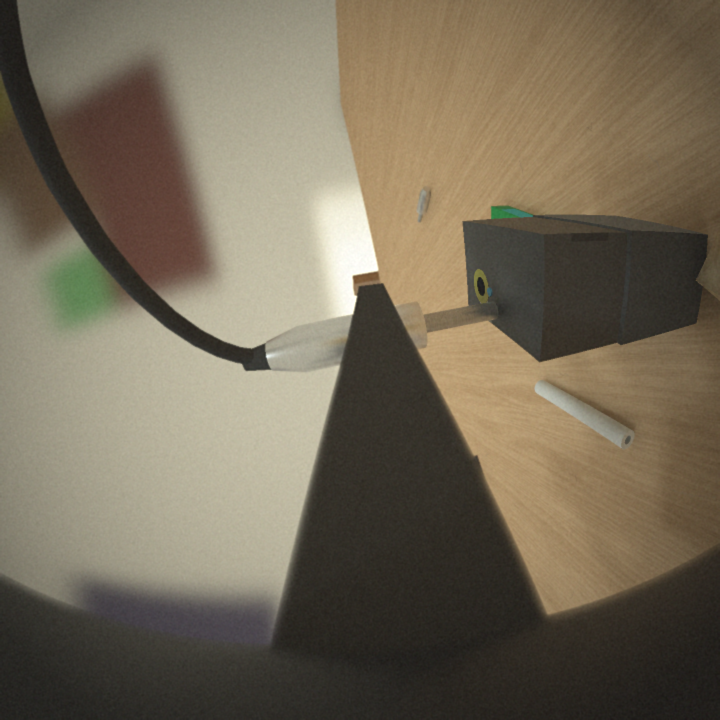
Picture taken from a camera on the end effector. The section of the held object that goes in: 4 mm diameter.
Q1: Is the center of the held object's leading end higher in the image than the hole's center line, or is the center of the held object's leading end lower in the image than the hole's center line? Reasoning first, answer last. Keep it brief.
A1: Tip at (496,309), hole at (481,286)
Gap along the axis ≈ 0.2 mm
Pushed straight in, it lands at (497,309)
Its miss has a component of 25.5 px toward the bottom of the picture
Scale that way ≈ 4.3 px/mm
Offset = 25.5 / 4.3 = 5.9 mm
Answer: lower
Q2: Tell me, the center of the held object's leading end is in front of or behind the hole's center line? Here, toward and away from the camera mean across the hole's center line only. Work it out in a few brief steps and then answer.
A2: Tip at (496,309), hole at (481,286)
Gap along the axis ≈ 0.2 mm
Pushed straight in, it lands at (497,309)
Its miss has a component of 12.2 px toward the viewer
Scale that way ≈ 1.75 px/mm
Offset = 12.2 / 1.75 = 7.0 mm
Answer: in front
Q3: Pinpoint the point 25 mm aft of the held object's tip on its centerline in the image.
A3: (388,331)
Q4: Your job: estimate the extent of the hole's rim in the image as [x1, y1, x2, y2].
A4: [477, 276, 485, 296]
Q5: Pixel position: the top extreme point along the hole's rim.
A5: (479,276)
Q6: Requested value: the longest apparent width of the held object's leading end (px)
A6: 13
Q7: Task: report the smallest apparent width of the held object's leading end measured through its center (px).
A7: 5
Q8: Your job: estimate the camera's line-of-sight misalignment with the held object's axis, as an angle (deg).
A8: 65
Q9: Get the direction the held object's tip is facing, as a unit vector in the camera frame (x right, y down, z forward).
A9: [0.98, -0.20, 0.01]
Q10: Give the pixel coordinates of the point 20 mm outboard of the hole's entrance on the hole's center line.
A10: (401,298)
